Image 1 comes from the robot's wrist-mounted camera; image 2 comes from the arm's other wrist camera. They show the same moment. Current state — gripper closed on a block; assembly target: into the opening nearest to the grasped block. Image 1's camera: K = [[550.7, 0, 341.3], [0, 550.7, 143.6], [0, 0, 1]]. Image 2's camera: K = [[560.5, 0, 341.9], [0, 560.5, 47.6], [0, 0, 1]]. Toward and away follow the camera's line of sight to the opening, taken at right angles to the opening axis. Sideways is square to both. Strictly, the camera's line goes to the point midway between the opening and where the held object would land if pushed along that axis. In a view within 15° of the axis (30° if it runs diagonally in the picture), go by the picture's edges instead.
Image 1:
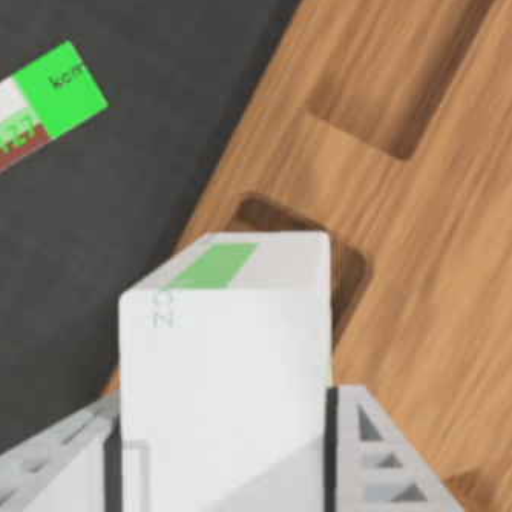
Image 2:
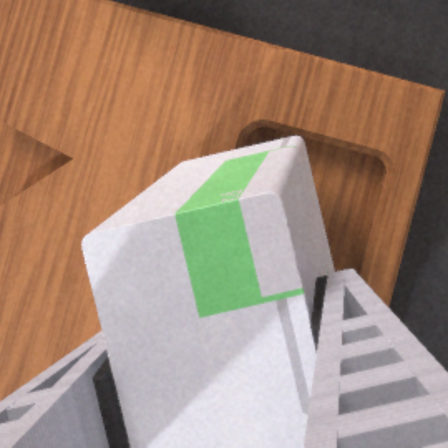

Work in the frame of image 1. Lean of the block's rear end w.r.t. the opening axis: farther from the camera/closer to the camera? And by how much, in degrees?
2.8° closer

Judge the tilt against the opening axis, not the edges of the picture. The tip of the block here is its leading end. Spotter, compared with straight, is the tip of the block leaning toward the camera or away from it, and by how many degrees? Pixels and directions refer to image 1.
Away from the camera, 2.8°

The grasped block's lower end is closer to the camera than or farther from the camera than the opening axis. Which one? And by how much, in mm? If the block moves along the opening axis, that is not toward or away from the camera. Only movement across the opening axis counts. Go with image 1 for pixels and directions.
0.4 mm farther

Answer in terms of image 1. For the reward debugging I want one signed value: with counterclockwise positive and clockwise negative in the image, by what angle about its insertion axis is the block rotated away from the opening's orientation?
28.2°
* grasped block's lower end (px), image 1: [266, 350]
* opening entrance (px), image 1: [250, 336]
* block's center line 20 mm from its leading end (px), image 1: [253, 388]
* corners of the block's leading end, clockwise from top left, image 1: [200, 233], [329, 231], [331, 466], [204, 468]
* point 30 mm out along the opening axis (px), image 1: [220, 400]
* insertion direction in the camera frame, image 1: [0.03, -0.06, 1.00]
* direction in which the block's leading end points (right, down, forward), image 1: [0.00, -0.02, 1.00]
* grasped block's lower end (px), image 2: [266, 265]
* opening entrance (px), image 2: [287, 266]
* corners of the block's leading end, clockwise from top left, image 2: [175, 163], [302, 133], [357, 366], [231, 395]
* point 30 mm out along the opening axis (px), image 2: [274, 323]
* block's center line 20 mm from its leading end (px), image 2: [253, 305]
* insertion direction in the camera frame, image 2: [-0.02, 0.03, 1.00]
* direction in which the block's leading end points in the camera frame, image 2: [0.00, -0.02, 1.00]
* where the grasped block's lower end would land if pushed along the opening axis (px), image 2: [268, 261]
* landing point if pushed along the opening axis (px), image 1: [268, 345]

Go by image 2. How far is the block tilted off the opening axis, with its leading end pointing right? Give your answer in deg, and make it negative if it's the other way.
0.3
